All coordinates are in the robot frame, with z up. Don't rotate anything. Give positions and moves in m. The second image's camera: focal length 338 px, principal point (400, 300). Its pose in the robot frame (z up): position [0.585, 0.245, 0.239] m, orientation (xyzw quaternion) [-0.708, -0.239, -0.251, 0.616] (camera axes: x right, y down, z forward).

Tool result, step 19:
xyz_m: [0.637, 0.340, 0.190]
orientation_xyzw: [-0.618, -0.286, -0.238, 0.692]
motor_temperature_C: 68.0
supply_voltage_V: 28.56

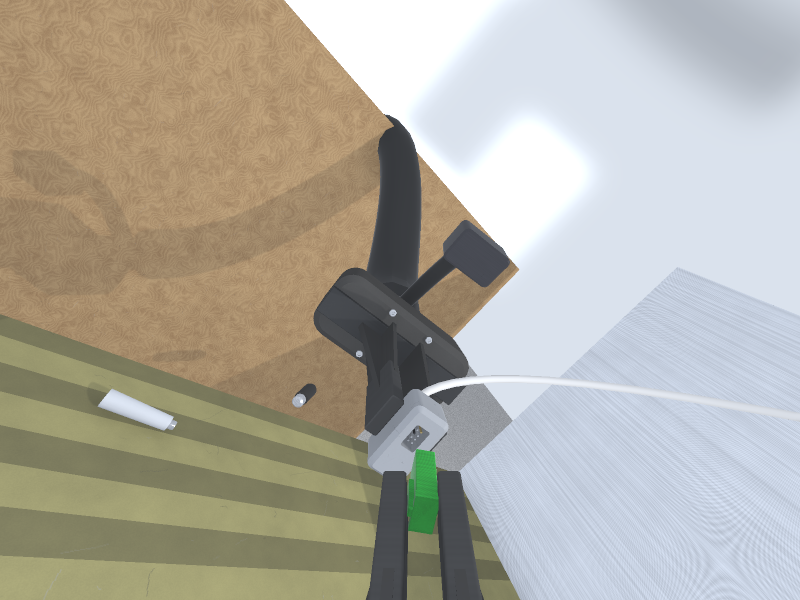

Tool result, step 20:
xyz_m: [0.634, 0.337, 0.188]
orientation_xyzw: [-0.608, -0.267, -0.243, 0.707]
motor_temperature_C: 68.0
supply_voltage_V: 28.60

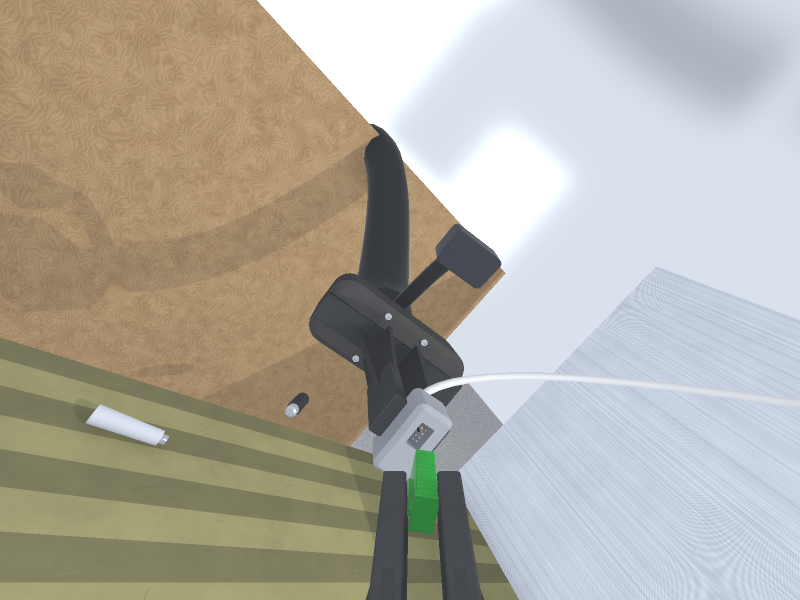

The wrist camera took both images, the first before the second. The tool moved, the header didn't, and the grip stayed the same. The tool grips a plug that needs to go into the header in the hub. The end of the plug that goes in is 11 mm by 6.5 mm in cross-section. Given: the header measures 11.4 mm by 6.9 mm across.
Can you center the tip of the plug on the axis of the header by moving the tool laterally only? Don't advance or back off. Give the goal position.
[0.641, 0.338, 0.185]
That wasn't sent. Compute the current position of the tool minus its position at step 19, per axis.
[-0.003, -0.003, -0.002]
